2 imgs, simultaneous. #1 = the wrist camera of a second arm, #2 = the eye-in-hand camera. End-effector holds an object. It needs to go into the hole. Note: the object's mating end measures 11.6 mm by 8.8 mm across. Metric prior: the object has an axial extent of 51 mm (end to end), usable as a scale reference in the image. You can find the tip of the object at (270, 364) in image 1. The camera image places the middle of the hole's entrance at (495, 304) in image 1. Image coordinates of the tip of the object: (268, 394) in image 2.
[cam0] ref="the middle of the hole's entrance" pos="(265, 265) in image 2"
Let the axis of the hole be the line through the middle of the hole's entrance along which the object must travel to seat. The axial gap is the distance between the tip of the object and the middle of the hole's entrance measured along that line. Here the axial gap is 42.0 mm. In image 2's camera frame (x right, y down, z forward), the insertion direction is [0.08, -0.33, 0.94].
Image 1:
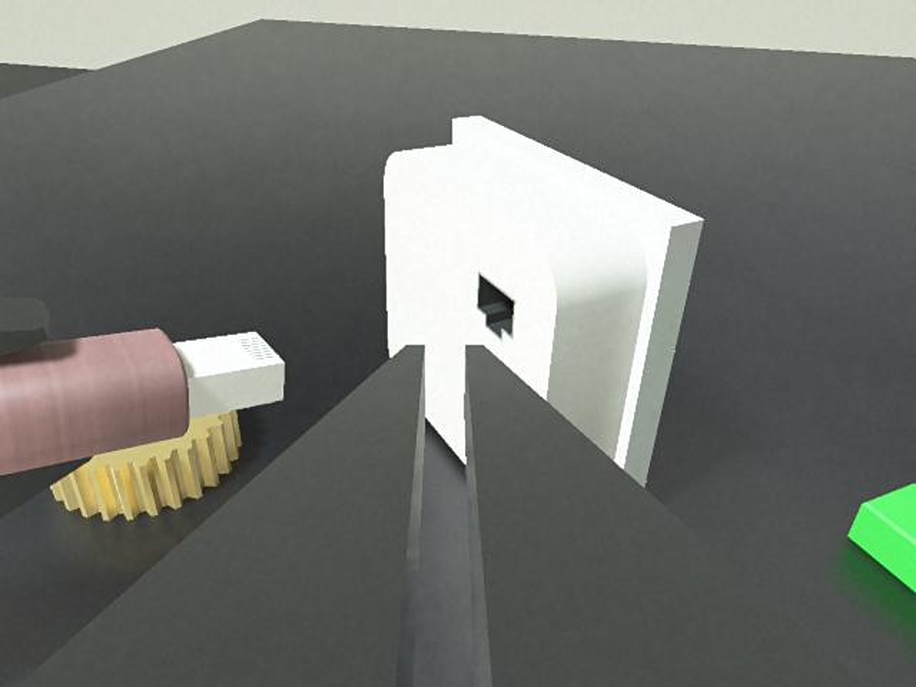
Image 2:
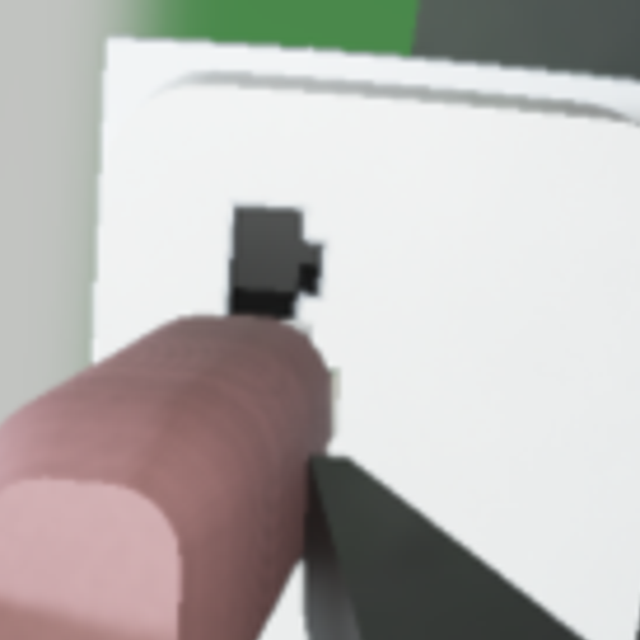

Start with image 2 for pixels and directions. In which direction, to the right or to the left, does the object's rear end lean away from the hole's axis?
Left
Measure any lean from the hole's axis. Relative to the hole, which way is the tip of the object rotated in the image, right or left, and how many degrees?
Right, 8 degrees
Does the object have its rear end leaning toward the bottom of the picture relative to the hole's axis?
No
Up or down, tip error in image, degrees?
Down 6°
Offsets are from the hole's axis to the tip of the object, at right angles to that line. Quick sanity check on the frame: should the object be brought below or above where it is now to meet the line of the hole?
Above
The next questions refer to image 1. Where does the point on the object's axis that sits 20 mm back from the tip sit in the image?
(137, 387)
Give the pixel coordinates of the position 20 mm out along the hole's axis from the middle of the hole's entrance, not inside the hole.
(396, 328)
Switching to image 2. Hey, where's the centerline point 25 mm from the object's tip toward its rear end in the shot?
(198, 471)
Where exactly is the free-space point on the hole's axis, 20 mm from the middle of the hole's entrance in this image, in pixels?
(259, 312)
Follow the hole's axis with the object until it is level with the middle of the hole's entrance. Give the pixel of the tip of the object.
(278, 273)
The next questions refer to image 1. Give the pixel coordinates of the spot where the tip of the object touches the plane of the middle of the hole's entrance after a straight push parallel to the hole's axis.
(492, 309)
